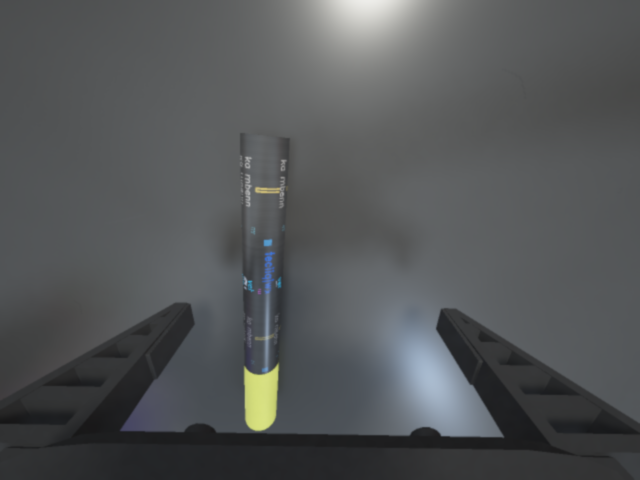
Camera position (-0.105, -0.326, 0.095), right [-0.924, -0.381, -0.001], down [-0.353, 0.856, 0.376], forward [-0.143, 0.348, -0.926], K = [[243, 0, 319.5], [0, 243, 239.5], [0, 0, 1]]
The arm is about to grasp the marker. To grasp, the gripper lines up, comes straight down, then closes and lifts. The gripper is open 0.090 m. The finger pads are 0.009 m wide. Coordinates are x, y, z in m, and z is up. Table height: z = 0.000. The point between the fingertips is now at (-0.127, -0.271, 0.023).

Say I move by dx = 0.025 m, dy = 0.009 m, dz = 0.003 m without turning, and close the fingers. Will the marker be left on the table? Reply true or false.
true

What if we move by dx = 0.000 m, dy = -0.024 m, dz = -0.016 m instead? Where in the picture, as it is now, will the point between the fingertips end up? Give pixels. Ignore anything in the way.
(339, 244)
